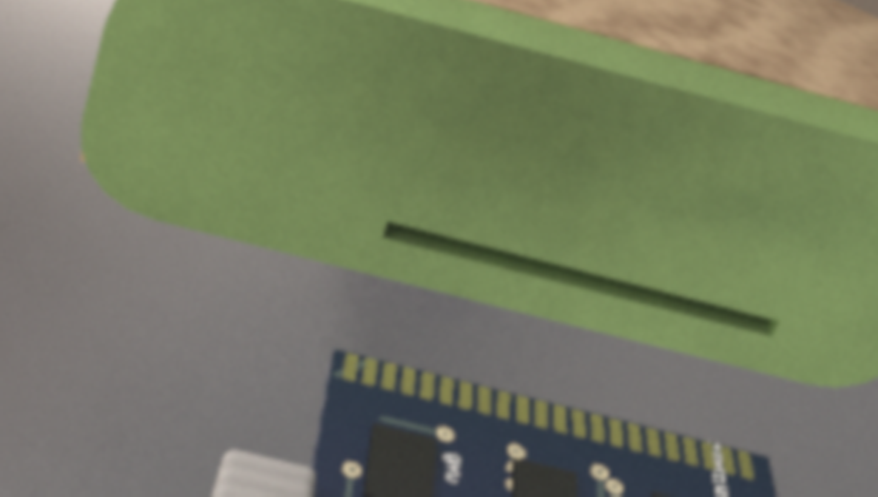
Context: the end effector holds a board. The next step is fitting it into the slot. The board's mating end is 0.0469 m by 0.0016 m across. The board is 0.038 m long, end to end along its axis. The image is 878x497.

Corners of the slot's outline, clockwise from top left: [387, 220], [779, 320], [772, 336], [381, 237]
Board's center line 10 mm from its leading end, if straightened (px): [554, 482]
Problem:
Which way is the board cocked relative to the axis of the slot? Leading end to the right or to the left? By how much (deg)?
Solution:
0°
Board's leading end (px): [552, 407]
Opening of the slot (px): [583, 279]
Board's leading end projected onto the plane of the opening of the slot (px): [547, 280]
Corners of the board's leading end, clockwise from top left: [337, 347], [764, 454], [759, 465], [334, 360]
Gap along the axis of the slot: 20.4 mm
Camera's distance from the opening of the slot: 18.1 cm
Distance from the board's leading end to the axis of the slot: 4.1 mm
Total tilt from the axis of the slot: 0°
